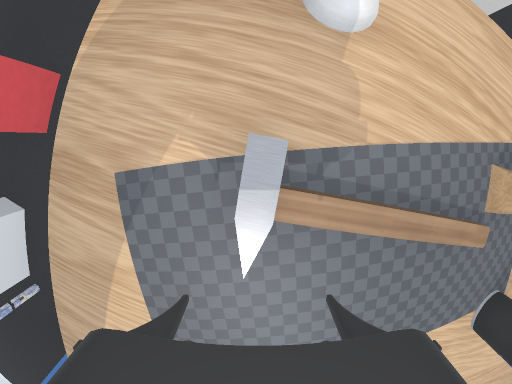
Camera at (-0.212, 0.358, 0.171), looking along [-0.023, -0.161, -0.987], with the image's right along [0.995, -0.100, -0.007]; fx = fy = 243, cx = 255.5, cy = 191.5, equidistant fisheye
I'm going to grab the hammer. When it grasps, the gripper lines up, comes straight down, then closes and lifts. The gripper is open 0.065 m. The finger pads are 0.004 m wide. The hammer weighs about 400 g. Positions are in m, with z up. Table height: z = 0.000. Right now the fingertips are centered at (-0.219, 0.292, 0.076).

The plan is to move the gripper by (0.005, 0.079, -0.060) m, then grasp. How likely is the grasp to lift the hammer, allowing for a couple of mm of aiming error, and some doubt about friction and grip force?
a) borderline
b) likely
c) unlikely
c

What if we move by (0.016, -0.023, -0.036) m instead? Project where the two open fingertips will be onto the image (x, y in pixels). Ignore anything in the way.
(235, 294) and (335, 291)

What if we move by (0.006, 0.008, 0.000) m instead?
(198, 283) and (340, 281)

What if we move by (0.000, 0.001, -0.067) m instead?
(212, 244) and (302, 244)

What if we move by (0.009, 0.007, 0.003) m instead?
(202, 289) and (346, 286)

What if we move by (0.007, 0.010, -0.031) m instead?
(210, 252) and (323, 251)

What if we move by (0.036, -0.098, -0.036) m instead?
(273, 367) and (352, 359)

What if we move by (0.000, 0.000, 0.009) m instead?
(183, 309) and (331, 309)
